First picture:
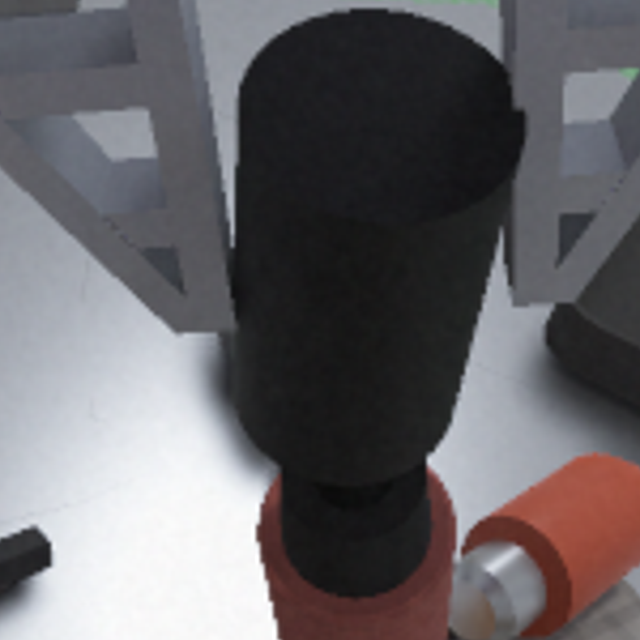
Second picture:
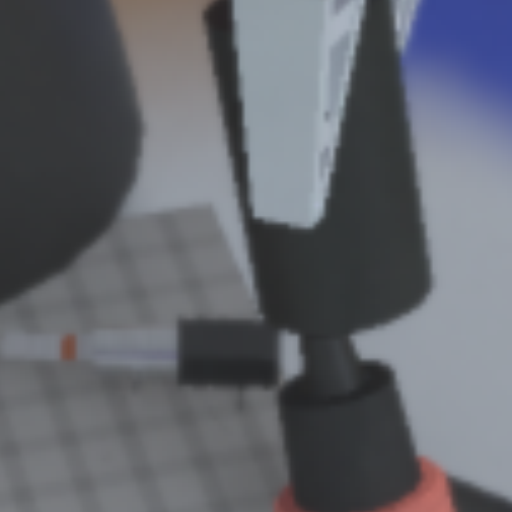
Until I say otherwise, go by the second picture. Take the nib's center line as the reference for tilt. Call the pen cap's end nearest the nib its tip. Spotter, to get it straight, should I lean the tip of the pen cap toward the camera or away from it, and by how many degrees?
Toward the camera, 7°

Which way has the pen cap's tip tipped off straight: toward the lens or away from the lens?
Away from the lens, by 7°.

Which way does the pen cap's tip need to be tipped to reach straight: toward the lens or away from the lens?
Toward the lens, by 7°.

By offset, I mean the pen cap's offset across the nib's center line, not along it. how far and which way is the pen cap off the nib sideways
3 mm right

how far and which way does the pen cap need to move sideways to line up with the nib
3 mm left

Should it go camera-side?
No.
